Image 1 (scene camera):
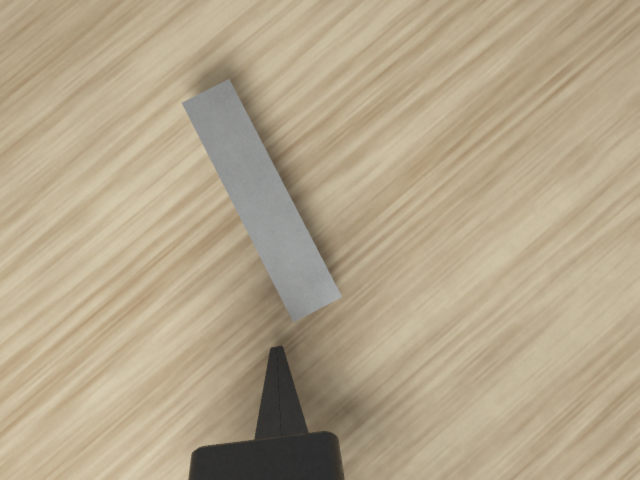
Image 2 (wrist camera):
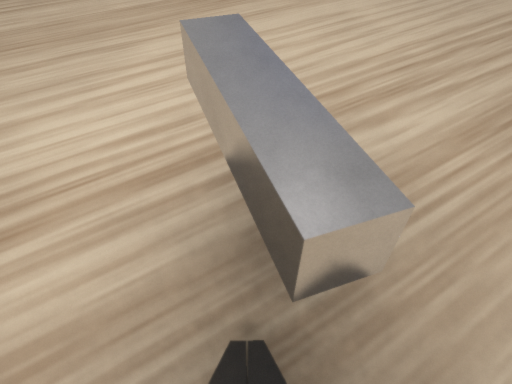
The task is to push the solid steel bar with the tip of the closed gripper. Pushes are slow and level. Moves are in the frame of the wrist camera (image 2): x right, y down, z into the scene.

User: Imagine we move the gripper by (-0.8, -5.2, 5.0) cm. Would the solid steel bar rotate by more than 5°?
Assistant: No
